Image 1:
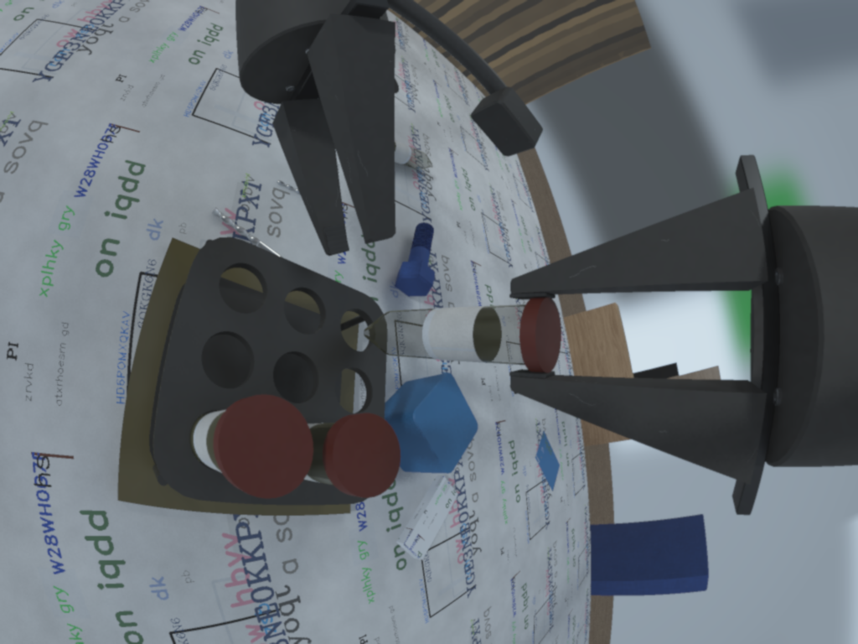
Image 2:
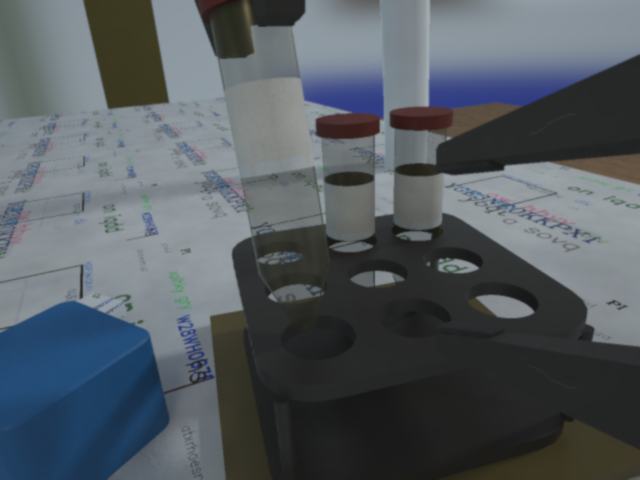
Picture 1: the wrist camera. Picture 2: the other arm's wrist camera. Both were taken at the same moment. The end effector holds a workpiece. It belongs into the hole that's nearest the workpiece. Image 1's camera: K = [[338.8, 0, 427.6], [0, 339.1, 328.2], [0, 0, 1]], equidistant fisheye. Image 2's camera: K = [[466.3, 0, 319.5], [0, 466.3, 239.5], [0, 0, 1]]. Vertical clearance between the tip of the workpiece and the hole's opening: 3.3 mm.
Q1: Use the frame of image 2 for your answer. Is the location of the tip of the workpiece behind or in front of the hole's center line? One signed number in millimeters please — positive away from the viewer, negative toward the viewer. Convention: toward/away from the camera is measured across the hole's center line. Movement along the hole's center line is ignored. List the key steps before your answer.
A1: Image 2: tip at (305, 327), hole at (318, 335)
Image 1: tip at (367, 332), hole at (358, 329)
Let g be the gap along the axis, d the offset away from image 2's camera, and s the offset to the right in image 2
s ≈ -4.2 mm
In image 2 it looks 3.1 mm out along the axis: 0.81 g + 0.58 d + 0.01 s = 3.1
In image 1 it looks 3.9 mm out along the axis: 0.65 g - 0.54 d - 0.53 s = 3.9
Solving: g = 3.3 mm, d = 0.8 mm
=> 0.8
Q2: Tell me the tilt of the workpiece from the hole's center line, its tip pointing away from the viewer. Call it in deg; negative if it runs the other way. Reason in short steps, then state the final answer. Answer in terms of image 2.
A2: If it were straight, the workpiece would be seen about 56° from end-on
It's seen about 69° from end-on
Its rear end leans 69 - 56 = 13° away from the viewer, so its tip points toward the viewer
=> -13
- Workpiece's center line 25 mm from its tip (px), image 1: (398, 333)
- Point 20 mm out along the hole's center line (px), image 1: (382, 319)
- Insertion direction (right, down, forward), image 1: [-0.75, 0.25, 0.62]
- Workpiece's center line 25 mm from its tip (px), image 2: (292, 253)
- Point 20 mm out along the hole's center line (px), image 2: (315, 282)
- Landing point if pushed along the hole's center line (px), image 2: (305, 335)
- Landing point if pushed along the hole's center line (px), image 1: (364, 334)
